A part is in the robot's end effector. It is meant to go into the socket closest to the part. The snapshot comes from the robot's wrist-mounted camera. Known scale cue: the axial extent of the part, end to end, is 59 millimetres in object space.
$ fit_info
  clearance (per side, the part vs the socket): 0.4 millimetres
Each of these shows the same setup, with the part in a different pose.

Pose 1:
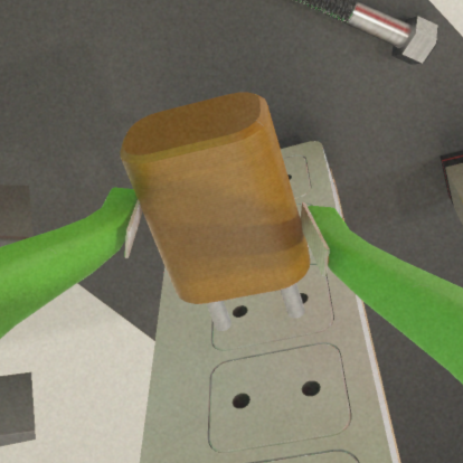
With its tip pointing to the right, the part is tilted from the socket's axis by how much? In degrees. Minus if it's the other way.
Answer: -2
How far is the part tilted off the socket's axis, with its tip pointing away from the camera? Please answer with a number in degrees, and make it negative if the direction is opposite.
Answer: 0
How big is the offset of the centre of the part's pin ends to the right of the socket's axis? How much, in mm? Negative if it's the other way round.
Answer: 4
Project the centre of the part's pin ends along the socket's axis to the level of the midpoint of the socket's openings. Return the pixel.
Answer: (284, 380)

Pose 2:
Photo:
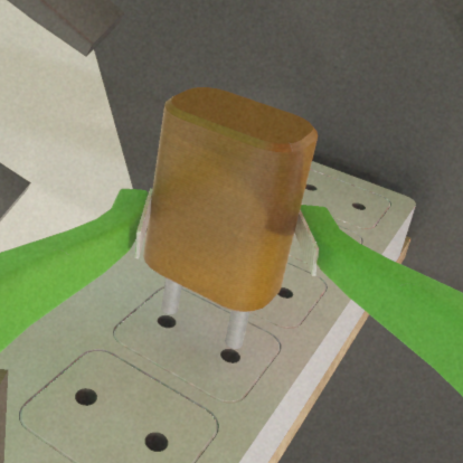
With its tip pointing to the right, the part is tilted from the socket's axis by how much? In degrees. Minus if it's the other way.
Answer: 0
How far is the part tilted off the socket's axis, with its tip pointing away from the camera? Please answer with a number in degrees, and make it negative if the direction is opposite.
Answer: 0
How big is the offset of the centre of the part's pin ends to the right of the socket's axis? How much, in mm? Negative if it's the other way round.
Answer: 0
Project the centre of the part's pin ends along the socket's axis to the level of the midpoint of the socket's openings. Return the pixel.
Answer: (198, 337)

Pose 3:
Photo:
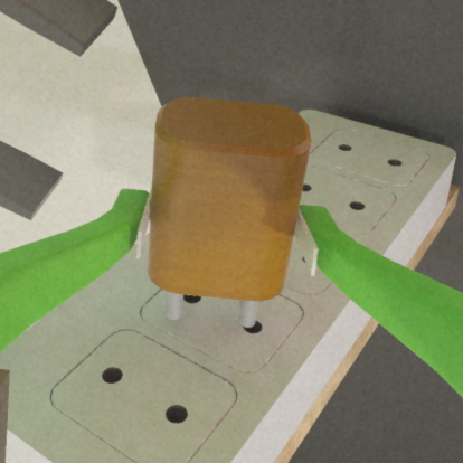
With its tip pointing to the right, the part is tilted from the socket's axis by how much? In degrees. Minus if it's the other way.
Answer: -4
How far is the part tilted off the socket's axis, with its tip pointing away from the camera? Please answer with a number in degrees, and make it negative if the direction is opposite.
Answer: 3
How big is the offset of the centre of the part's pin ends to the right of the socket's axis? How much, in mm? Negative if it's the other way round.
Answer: -3
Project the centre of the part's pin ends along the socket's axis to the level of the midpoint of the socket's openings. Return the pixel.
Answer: (209, 323)
